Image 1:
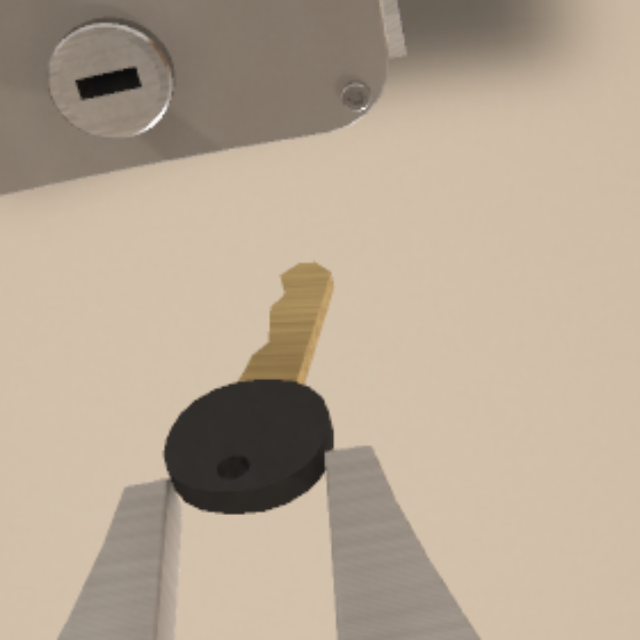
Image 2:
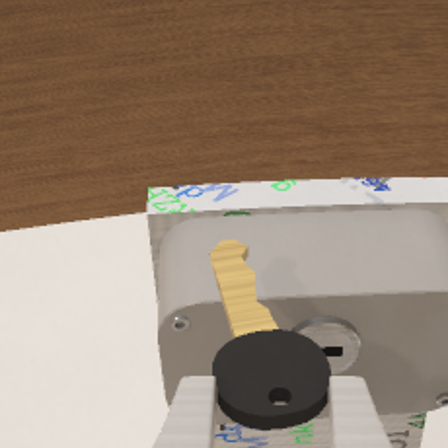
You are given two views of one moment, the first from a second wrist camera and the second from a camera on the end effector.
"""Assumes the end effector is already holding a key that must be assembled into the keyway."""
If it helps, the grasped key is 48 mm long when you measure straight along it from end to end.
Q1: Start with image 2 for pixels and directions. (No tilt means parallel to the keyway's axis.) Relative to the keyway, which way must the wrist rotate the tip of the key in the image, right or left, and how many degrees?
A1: Right, 9 degrees
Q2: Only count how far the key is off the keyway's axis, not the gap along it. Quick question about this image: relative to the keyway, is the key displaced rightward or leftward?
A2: It's displaced leftward.
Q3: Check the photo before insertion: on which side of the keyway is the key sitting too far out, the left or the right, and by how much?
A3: The left, 17.7 mm
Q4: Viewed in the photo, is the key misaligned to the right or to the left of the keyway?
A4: Left
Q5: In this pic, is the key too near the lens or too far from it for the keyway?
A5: Too near
